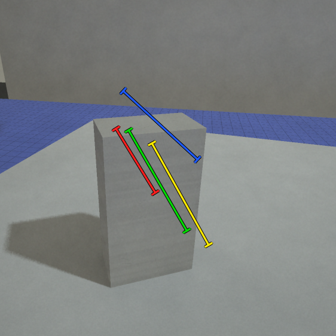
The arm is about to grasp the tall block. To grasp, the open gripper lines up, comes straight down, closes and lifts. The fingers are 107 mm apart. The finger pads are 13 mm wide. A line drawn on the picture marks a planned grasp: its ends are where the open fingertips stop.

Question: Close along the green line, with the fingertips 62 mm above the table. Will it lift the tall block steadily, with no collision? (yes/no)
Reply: yes
